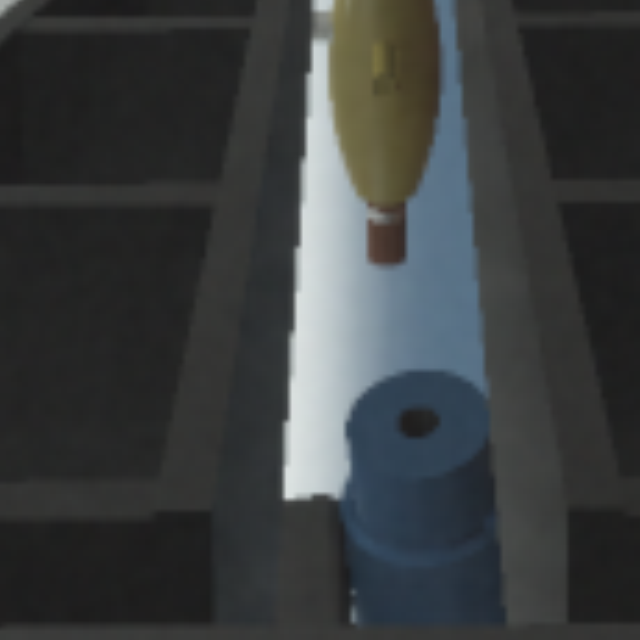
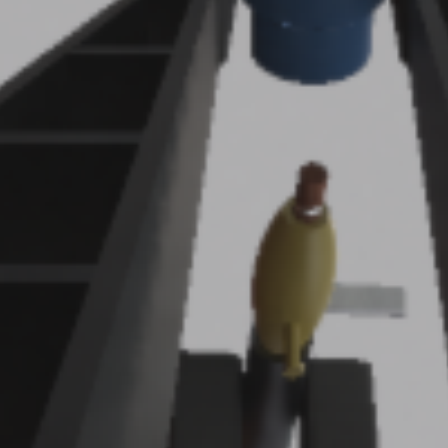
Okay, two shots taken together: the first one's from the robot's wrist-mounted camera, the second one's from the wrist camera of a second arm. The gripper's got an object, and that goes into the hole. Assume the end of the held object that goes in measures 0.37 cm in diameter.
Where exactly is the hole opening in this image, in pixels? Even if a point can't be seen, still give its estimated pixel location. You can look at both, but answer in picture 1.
(418, 422)

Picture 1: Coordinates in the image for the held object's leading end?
(386, 257)

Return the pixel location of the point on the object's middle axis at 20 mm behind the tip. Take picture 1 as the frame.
(384, 53)

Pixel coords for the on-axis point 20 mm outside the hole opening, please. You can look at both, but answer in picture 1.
(395, 244)

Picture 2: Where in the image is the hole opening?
(310, 48)

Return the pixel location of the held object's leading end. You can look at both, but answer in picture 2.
(314, 172)

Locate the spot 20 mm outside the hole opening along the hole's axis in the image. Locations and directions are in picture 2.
(306, 185)

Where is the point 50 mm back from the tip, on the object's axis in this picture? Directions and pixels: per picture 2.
(263, 426)

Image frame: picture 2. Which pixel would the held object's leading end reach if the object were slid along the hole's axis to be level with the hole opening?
(318, 46)

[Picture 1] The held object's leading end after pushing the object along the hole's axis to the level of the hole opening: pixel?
(408, 420)

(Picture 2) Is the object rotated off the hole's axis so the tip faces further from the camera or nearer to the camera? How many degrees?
Nearer, 7°

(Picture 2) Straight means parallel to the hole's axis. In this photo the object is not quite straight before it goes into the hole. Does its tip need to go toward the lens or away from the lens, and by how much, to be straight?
Away from the lens, 7°

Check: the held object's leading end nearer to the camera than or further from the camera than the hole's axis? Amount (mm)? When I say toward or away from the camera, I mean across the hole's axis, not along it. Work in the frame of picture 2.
0 mm

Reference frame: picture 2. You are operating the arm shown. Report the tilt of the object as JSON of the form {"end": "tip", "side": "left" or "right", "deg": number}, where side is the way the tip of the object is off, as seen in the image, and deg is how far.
{"end": "tip", "side": "right", "deg": 7}

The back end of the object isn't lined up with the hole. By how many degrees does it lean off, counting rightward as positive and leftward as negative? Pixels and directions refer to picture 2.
-7°

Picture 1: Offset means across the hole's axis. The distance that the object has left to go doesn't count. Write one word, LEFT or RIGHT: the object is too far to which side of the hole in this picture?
LEFT

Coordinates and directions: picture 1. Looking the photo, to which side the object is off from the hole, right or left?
Left
